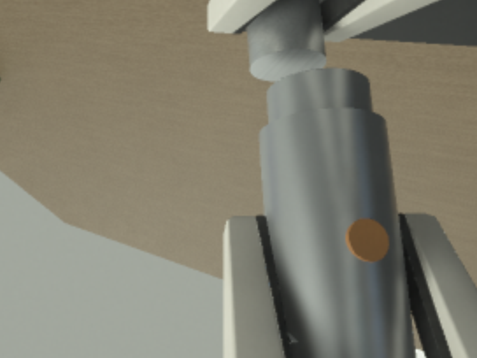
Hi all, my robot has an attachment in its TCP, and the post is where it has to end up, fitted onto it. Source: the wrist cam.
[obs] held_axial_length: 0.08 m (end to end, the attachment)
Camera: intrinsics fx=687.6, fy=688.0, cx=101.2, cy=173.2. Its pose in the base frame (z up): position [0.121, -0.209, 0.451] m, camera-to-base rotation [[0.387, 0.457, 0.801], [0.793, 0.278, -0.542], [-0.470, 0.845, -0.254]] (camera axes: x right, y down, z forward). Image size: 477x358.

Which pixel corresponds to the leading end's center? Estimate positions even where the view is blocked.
(316, 89)
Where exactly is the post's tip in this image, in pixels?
(287, 66)
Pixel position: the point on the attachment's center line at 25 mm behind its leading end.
(327, 199)
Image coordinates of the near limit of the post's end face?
(285, 49)
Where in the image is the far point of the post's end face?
(289, 80)
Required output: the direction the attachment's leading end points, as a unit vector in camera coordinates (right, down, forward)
[0.00, -0.96, 0.29]
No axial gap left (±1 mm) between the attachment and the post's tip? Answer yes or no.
no
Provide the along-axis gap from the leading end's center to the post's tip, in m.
0.0060
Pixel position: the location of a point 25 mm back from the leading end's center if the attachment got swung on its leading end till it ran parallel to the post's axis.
(329, 199)
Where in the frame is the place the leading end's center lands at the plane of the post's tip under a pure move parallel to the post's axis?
(314, 64)
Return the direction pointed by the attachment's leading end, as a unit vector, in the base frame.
[-0.20, -0.42, -0.88]
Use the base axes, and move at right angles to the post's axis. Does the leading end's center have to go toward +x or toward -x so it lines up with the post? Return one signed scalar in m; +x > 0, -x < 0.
-0.0014
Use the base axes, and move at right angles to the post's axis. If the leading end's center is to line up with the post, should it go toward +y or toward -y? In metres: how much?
0.0048 m -y
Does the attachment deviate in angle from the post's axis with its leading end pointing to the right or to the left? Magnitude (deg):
1° right
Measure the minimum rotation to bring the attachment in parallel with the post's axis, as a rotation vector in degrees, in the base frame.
[-1, 0, 0]
